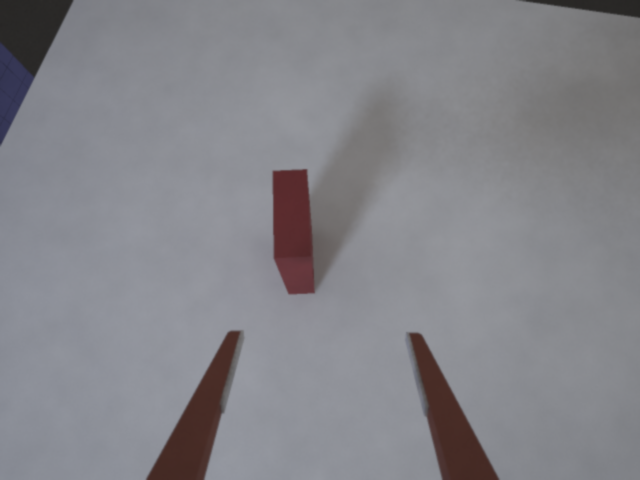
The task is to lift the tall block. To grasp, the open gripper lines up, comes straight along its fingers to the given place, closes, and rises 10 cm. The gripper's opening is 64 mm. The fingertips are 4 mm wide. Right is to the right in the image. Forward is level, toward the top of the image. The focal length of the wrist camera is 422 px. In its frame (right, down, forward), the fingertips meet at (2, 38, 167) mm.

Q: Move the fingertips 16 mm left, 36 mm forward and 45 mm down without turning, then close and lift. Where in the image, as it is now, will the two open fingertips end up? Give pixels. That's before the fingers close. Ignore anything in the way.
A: (232, 274) and (353, 275)

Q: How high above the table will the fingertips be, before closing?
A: 71 mm

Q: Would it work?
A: No.
